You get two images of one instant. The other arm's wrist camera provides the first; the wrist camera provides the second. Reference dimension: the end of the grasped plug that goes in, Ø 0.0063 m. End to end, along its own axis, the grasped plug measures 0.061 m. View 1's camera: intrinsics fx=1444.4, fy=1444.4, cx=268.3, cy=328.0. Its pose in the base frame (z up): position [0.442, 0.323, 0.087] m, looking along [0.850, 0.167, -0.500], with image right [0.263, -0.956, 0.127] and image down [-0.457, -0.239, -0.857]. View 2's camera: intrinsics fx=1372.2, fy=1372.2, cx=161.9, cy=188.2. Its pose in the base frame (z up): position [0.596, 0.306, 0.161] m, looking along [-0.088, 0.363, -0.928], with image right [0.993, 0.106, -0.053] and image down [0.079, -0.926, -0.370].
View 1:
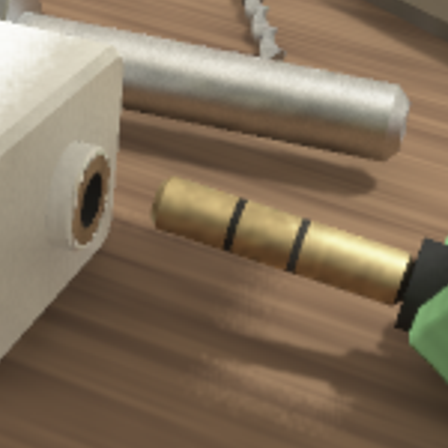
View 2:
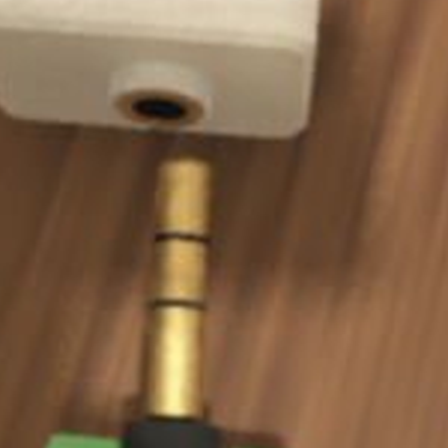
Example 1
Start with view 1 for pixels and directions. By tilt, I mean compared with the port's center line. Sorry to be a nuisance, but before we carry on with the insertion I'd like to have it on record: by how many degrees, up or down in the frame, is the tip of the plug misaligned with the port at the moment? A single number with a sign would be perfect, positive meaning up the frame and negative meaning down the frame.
+5°
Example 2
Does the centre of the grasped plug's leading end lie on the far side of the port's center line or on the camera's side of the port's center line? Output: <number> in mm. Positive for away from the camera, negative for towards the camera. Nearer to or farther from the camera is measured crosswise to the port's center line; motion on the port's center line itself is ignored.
3.2
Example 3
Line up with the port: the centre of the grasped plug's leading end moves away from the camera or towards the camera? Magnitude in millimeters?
Towards, 3.2 mm
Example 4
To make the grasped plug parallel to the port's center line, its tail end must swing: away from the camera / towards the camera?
Towards
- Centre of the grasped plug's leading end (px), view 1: [157, 199]
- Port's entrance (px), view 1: [91, 200]
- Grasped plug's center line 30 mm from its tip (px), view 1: [409, 282]
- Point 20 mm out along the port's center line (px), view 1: [261, 241]
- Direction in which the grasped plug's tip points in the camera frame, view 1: [-0.95, -0.31, 0.07]
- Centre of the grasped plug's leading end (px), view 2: [185, 162]
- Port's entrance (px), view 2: [159, 109]
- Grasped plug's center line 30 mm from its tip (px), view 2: [171, 425]
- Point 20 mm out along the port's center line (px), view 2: [140, 271]
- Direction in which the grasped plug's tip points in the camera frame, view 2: [0.05, -0.96, 0.26]
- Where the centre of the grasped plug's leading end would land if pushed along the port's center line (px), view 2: [190, 110]
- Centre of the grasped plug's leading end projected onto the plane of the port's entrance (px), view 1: [103, 186]
